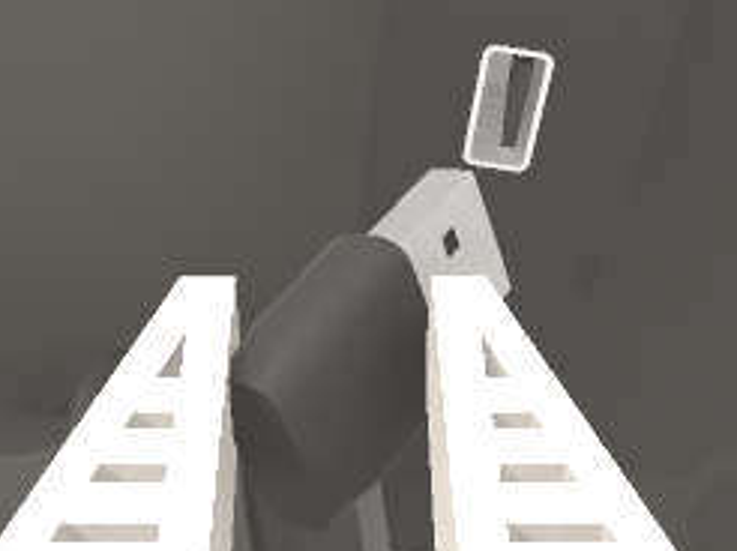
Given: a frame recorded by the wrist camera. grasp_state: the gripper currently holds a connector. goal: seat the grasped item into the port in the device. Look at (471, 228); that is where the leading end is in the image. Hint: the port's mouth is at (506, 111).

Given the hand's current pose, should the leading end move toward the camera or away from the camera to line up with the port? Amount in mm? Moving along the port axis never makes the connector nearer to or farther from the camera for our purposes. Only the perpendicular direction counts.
toward, 2.1 mm
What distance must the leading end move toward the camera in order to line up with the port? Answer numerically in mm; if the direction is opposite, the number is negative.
2.1
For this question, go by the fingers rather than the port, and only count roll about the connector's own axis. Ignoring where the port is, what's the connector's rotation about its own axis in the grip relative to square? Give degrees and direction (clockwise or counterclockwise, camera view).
23.7° counterclockwise
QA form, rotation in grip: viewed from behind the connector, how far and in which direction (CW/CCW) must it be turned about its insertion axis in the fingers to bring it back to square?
23.7° CW
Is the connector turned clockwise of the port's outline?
No.
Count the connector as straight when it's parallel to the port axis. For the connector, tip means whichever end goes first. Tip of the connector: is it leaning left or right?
Right.
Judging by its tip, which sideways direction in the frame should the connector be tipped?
Left
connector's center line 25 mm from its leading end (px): (304, 419)
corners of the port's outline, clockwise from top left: (490, 50), (548, 59), (521, 167), (468, 158)
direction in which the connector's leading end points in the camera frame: [0.55, -0.59, 0.58]
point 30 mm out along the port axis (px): (479, 361)
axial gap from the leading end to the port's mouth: 13.6 mm
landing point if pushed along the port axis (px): (484, 127)
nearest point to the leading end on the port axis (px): (495, 213)
